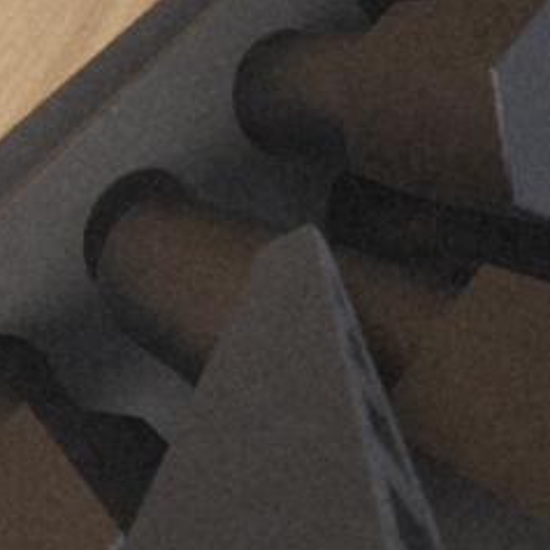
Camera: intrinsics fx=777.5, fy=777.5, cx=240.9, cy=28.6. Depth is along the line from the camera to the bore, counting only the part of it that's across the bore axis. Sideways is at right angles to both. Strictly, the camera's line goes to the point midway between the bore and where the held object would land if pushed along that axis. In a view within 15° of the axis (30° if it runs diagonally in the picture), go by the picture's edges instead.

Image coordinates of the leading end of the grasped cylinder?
(166, 266)
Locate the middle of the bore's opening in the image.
(151, 235)
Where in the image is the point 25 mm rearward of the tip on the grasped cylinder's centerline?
(243, 307)
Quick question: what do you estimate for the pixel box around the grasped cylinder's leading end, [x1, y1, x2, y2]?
[97, 193, 229, 341]
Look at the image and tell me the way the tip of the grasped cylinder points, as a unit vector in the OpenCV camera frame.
[-0.52, 0.03, 0.85]
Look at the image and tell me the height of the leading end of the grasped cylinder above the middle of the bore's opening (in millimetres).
15 mm
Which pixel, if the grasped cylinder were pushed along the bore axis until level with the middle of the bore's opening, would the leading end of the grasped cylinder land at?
(131, 248)
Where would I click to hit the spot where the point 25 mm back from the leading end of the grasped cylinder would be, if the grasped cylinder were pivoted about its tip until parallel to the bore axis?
(243, 307)
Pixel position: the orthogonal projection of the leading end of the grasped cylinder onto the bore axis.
(187, 252)
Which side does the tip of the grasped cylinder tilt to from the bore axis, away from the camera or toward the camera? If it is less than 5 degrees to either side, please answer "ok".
ok
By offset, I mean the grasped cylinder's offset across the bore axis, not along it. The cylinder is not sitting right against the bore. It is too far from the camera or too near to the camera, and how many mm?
Too near to the camera, by 2 mm.
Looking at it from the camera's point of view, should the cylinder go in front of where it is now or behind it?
behind
